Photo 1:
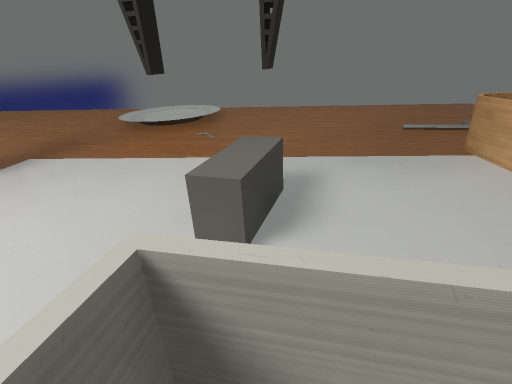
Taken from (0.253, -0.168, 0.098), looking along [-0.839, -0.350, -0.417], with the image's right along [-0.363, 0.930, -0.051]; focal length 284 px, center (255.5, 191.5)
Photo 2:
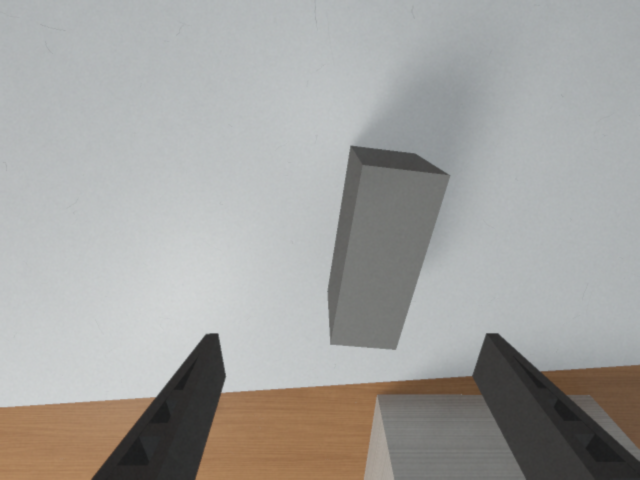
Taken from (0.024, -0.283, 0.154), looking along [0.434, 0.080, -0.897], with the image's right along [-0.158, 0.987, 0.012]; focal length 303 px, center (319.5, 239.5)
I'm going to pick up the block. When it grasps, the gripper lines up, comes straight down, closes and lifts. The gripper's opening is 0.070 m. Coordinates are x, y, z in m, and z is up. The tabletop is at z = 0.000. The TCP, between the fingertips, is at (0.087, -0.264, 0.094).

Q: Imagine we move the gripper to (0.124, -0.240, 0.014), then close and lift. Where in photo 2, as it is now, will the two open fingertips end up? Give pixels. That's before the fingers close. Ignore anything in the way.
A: (304, 296) and (426, 296)

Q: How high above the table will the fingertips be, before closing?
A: 0.014 m

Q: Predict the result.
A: It's held firmly, and lifts cleanly.
